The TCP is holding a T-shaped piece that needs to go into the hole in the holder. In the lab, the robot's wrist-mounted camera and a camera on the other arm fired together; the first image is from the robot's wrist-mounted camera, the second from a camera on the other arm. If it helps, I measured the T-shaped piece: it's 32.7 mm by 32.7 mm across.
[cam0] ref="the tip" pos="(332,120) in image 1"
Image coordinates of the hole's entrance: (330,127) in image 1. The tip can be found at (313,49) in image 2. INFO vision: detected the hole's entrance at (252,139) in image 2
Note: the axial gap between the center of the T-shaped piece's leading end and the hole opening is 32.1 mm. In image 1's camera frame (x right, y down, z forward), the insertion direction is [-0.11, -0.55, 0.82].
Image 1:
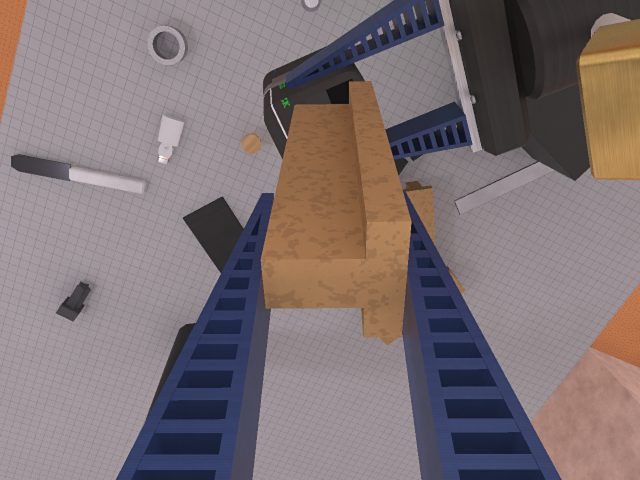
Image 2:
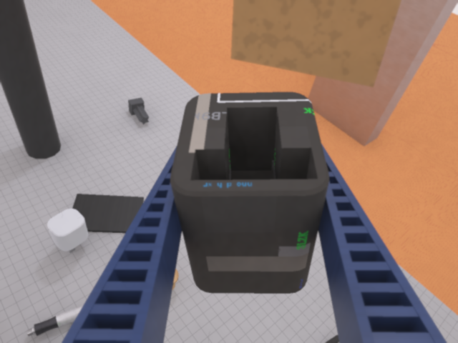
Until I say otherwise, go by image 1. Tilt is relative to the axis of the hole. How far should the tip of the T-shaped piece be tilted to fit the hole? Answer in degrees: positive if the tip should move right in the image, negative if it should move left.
-6°
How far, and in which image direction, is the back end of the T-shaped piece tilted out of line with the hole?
6° to the left
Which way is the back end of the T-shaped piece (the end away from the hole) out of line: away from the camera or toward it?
Toward it
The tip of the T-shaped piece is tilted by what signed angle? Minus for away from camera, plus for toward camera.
-4°
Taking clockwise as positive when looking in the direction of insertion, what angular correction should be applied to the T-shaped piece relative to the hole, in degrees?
-21°
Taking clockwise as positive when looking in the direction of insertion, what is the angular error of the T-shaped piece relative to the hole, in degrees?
21°
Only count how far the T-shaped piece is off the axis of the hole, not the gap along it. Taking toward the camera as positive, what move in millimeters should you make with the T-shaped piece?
-16 mm
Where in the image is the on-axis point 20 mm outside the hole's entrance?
(335,142)
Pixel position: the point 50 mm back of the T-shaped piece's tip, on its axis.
(333,165)
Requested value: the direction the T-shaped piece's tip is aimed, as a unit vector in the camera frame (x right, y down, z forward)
[0.01, -0.52, 0.85]
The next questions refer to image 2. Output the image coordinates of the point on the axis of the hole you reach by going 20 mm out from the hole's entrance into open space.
(252,85)
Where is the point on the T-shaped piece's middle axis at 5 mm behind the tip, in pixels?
(317,29)
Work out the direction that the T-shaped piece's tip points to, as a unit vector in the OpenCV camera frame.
[-0.04, 0.78, 0.63]
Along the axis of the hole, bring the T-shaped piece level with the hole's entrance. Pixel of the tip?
(301,144)
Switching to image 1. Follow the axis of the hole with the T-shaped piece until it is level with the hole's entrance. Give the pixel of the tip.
(324,97)
